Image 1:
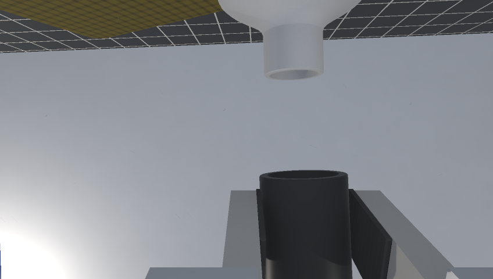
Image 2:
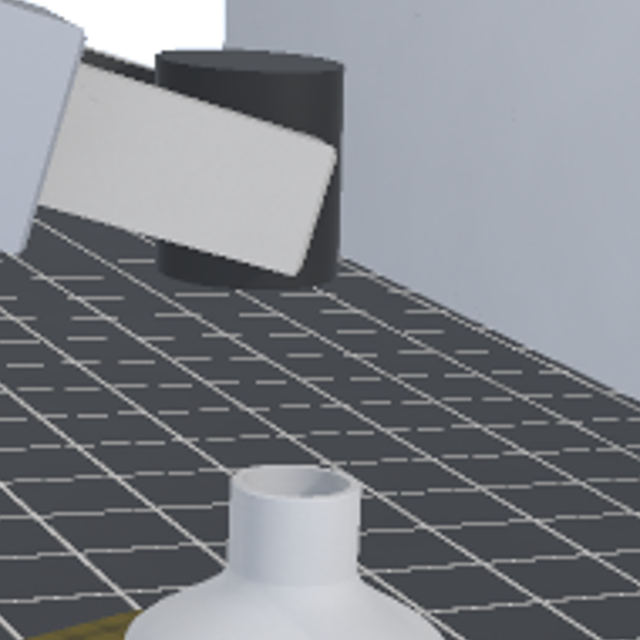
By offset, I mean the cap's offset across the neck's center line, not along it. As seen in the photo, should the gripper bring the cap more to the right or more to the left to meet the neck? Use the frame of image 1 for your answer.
It should bring it more to the left.
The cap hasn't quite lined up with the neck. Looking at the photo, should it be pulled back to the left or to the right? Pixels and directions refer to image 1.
It should be pulled back to the left.
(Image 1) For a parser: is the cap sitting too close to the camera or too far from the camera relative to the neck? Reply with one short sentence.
It is too close to the camera.
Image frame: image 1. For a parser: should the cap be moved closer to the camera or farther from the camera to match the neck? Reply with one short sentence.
It should be moved farther from the camera.
